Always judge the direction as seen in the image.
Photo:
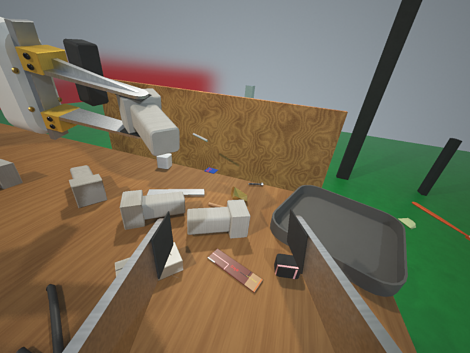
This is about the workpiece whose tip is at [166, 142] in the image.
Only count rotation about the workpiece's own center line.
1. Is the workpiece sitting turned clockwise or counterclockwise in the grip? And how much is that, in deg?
4° counterclockwise
